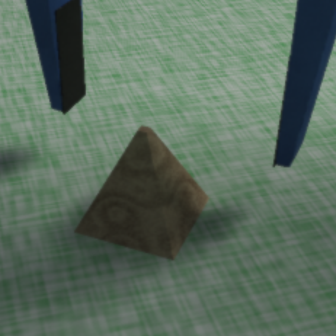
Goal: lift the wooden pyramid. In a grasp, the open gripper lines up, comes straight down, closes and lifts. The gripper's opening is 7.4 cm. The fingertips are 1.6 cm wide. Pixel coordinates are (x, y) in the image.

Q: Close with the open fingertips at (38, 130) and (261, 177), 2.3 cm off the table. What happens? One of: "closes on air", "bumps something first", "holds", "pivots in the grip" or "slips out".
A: holds
